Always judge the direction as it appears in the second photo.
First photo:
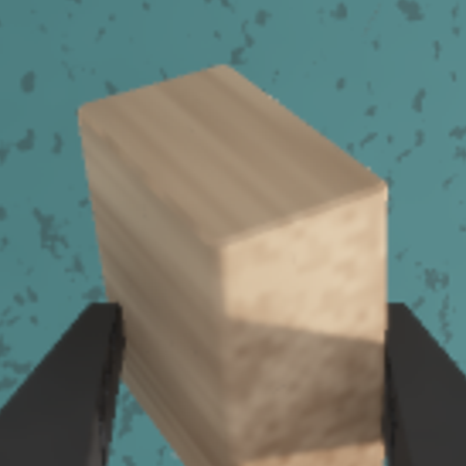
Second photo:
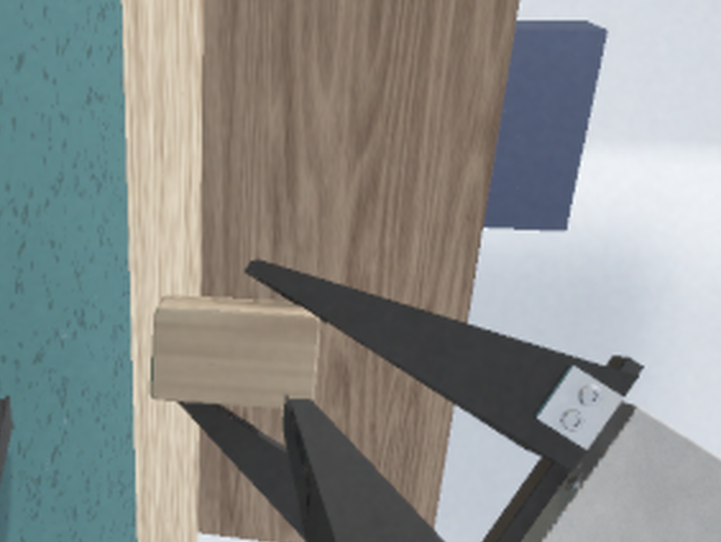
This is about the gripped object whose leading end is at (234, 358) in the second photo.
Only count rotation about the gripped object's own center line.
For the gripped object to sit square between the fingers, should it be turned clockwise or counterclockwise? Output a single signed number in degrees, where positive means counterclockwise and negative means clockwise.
-29

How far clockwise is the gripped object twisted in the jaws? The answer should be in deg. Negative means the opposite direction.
-29

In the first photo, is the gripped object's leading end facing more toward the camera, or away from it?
Toward
